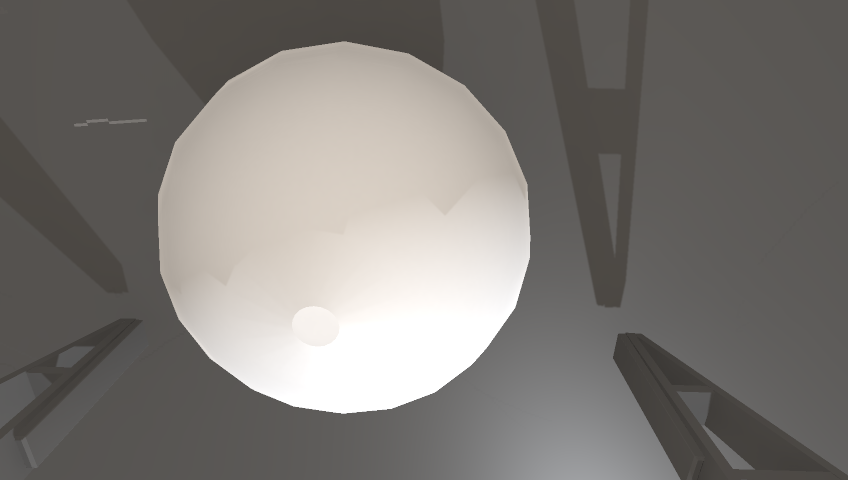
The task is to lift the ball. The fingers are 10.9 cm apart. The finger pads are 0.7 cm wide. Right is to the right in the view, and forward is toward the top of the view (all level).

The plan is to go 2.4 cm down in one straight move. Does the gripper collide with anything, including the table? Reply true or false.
true
